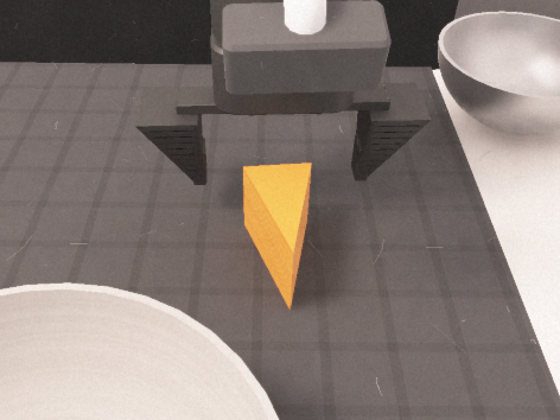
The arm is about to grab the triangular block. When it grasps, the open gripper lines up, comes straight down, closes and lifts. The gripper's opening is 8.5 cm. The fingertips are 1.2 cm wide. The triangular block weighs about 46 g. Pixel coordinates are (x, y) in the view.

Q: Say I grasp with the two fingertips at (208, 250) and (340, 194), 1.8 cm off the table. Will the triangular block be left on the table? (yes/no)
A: no
